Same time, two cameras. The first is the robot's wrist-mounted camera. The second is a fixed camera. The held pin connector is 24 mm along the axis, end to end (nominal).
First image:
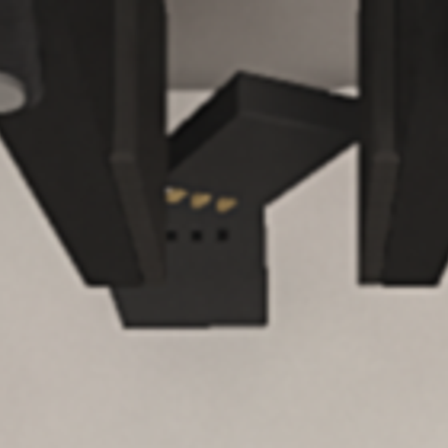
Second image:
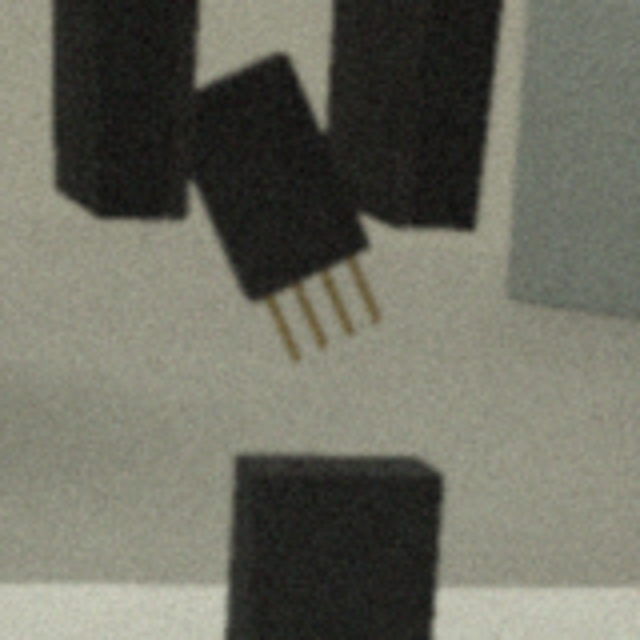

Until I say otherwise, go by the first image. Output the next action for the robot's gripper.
Tilt the held pin connector's tail end 26° left and 6° away from the camera, pivoting on its tip. Move the held pin connector 1 mm left and 1 mm away from the camera. Then push it straight in.
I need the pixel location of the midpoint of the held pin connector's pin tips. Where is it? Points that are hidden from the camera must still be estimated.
(183, 200)
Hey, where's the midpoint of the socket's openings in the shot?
(184, 234)
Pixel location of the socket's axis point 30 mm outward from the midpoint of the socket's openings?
(159, 106)
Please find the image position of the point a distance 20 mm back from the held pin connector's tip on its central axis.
(279, 123)
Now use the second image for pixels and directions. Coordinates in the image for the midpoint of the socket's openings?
(339, 464)
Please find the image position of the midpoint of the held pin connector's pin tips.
(337, 341)
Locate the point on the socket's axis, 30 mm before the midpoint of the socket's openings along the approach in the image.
(361, 110)
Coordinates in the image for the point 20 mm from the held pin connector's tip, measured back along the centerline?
(243, 126)
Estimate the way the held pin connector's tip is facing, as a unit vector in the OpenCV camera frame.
[0.41, 0.89, 0.20]
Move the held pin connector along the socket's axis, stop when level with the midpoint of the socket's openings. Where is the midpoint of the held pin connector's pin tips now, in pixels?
(330, 463)
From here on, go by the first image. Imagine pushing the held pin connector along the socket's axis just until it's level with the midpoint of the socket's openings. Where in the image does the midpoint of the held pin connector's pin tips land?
(190, 239)
